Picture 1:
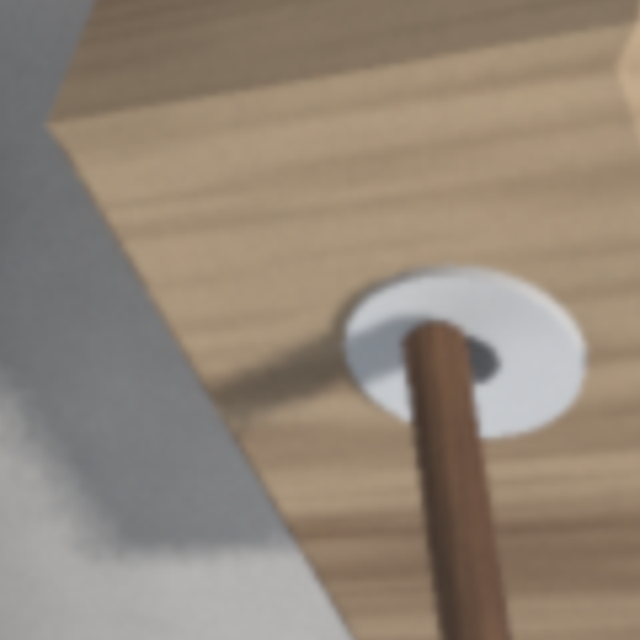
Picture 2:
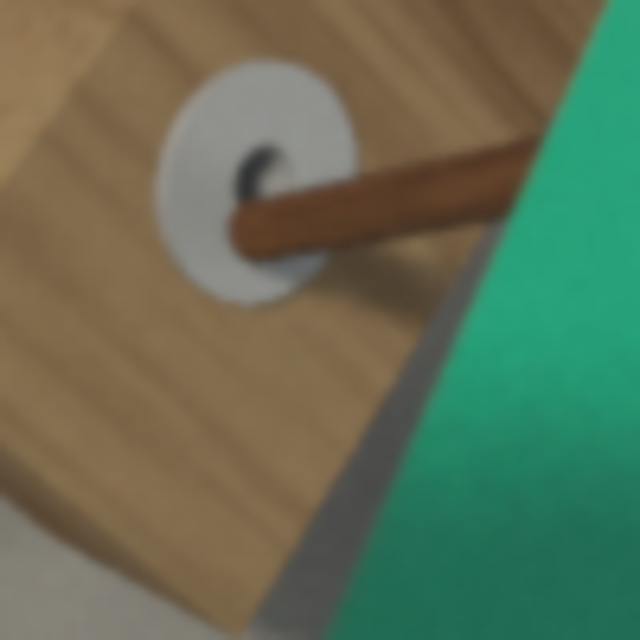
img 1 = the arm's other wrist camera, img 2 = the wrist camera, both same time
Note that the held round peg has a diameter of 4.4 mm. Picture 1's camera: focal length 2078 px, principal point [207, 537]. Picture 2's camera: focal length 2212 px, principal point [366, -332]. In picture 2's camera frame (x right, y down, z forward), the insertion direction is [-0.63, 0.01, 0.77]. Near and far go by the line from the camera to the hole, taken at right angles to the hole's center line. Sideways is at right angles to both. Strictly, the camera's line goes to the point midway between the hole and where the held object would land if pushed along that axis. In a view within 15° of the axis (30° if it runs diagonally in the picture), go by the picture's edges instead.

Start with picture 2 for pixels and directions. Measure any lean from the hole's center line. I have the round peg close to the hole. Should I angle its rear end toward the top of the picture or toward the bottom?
Bottom

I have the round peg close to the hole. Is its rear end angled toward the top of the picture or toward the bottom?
Top

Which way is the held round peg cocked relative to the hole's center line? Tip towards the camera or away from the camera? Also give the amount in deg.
Away, 8°

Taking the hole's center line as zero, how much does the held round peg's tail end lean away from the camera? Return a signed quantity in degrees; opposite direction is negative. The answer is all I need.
-8

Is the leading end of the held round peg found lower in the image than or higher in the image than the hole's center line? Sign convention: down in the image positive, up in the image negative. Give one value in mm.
3.5

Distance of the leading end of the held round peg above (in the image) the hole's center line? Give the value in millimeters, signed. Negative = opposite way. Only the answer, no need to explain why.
-3.5
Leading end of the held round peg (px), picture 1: [432, 335]
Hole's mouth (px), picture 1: [462, 360]
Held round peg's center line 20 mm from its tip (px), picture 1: [468, 592]
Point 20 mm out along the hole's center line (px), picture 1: [413, 596]
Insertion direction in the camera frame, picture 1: [0.23, -0.80, 0.56]
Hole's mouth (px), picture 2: [264, 182]
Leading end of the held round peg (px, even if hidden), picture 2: [250, 232]
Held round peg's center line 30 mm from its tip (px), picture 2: [524, 177]
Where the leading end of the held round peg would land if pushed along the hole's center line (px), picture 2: [244, 230]
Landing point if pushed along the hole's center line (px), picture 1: [434, 328]

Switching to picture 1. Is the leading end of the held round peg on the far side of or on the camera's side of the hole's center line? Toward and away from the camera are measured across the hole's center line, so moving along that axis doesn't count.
Camera's side

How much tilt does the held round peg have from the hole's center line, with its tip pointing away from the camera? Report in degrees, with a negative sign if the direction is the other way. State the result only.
-4

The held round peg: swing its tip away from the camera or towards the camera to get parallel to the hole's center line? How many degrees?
Away, 4°
